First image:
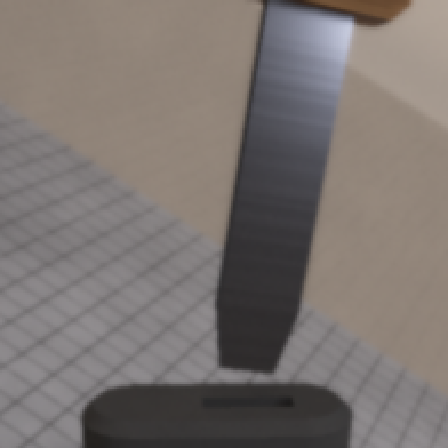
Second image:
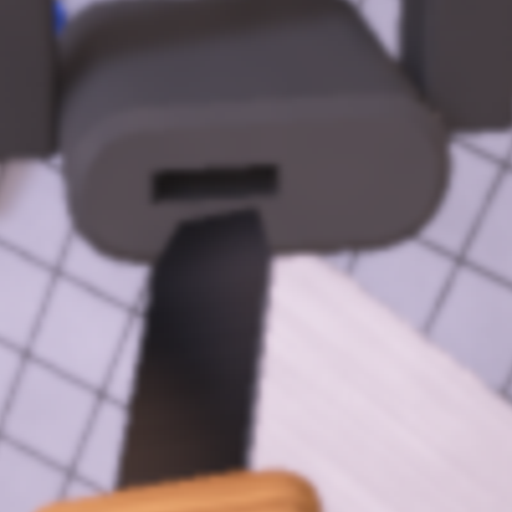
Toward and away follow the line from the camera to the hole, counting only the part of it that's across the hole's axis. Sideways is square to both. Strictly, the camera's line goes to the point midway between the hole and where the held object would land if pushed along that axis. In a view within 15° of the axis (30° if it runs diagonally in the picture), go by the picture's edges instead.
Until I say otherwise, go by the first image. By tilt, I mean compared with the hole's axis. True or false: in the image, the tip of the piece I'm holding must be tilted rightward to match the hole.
True
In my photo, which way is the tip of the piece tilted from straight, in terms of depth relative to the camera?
Toward the camera
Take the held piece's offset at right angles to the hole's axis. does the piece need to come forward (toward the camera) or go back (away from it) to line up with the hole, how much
forward, 2 mm
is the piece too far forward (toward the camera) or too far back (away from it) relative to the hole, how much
too far back, 2 mm
